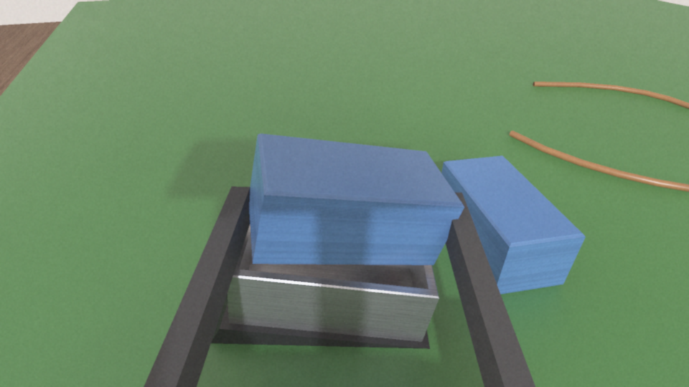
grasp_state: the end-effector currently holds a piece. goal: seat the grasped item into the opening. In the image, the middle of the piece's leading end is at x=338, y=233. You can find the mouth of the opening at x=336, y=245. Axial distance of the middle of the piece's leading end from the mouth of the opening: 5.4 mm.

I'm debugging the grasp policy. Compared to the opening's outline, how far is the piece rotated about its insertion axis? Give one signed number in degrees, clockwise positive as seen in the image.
-14°
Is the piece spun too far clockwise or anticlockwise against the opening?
anticlockwise
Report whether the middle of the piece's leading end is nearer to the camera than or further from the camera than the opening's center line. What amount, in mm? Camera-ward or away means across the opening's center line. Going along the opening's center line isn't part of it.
0.0 mm
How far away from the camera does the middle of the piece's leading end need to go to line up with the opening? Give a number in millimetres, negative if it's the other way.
0.0
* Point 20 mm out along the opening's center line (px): x=344, y=196
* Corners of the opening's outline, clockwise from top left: x=258, y=208, x=416, y=225, x=428, y=289, x=238, y=269
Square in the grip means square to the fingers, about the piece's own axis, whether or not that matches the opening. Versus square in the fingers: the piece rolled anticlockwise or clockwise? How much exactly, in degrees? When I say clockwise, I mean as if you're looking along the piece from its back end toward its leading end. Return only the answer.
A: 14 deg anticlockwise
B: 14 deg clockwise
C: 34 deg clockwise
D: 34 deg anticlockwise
A
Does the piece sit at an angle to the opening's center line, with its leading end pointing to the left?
Yes
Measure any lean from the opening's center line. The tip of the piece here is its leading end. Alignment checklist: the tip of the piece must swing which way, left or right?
right
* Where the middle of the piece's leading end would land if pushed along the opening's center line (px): x=337, y=245
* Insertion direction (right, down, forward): [-0.13, 0.81, 0.57]
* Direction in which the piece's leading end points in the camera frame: [-0.24, 0.79, 0.57]
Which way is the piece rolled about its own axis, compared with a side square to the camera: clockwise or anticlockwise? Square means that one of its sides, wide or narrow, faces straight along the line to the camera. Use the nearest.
Anticlockwise
